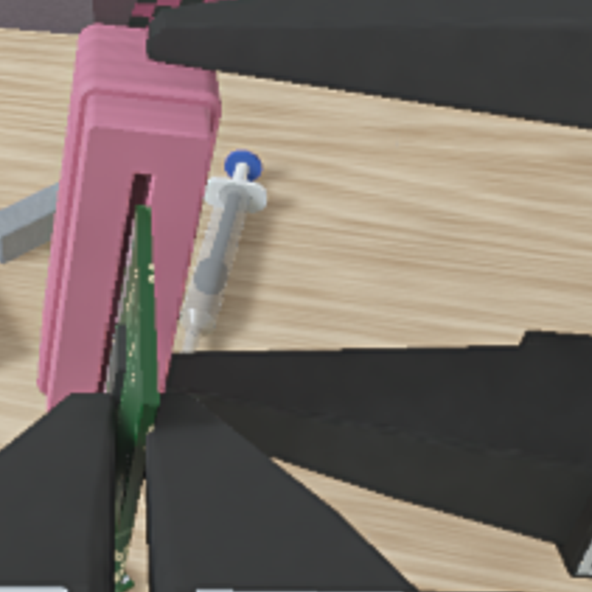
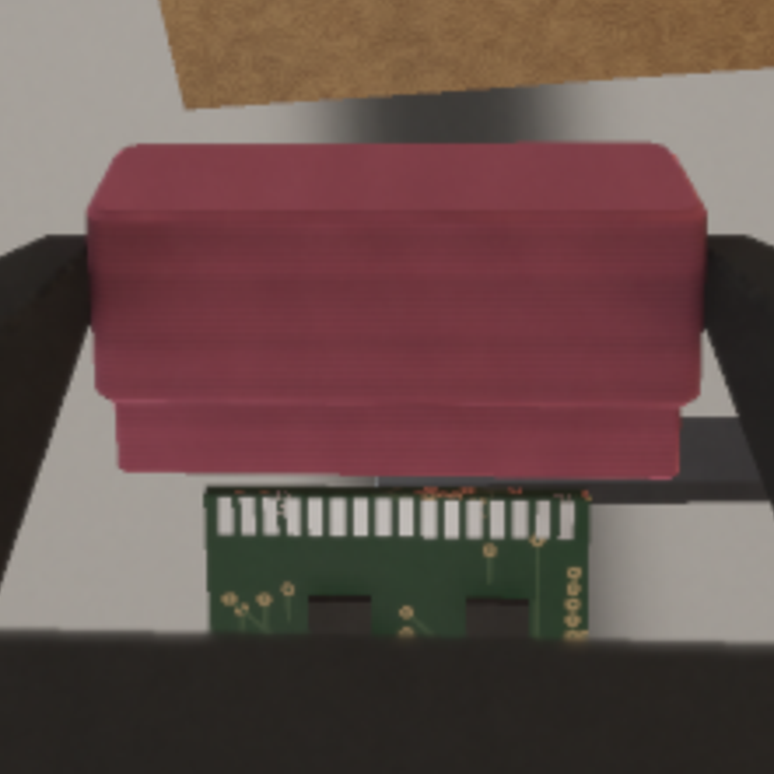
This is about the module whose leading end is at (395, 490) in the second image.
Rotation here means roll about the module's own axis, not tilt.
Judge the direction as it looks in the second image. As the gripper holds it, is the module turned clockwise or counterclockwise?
counterclockwise

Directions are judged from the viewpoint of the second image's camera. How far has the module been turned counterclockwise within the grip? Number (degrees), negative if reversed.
9
